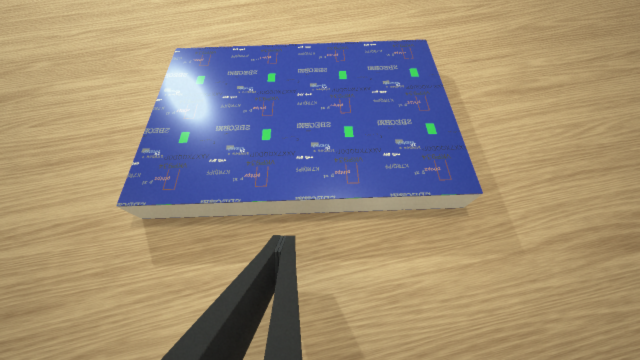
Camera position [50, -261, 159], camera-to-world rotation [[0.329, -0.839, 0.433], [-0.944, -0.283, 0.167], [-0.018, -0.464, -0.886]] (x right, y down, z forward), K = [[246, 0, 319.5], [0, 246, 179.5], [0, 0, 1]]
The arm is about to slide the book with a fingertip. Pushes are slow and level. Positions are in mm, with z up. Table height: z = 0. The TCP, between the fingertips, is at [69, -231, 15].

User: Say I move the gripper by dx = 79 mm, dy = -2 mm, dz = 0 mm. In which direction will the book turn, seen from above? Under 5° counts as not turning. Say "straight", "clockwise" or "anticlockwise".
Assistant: anticlockwise

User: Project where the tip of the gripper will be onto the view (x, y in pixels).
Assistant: [331, 145]

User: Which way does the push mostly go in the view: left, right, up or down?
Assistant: up

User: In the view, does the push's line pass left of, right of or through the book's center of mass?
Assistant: Right of it
